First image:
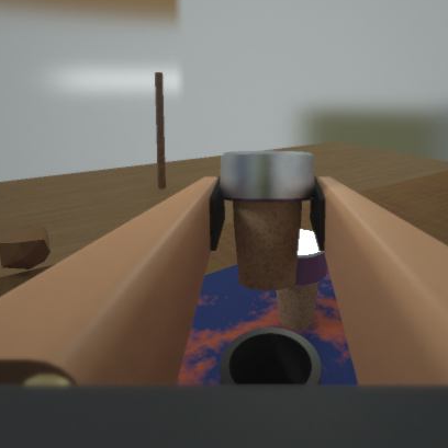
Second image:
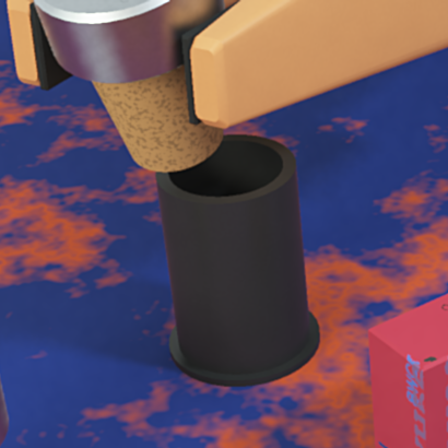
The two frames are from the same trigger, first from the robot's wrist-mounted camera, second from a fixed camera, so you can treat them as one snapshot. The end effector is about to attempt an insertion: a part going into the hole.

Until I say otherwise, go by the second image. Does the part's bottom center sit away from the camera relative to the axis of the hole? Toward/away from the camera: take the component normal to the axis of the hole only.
No
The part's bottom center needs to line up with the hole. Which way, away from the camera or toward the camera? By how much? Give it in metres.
Away, 0.0131 m
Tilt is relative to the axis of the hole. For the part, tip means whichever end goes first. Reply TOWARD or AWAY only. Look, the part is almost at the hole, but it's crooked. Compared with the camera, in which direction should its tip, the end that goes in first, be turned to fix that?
TOWARD
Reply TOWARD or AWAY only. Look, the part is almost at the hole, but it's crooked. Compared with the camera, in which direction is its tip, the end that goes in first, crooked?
AWAY
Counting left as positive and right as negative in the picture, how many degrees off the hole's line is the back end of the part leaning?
9°
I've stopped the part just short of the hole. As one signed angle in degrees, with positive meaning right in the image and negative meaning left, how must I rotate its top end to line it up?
9°
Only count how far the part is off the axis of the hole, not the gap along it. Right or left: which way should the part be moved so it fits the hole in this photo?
right
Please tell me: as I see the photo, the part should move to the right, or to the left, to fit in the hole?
To the right
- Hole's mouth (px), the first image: (270,362)
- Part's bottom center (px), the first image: (267,281)
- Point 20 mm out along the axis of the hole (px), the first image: (270,294)
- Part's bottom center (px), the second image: (176,139)
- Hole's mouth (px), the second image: (225,167)
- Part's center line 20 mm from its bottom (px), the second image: (148,55)
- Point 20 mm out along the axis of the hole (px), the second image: (215,77)
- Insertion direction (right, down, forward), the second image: [0.04, 0.82, 0.57]
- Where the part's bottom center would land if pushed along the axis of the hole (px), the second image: (185,205)
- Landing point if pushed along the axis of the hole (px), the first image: (267,323)
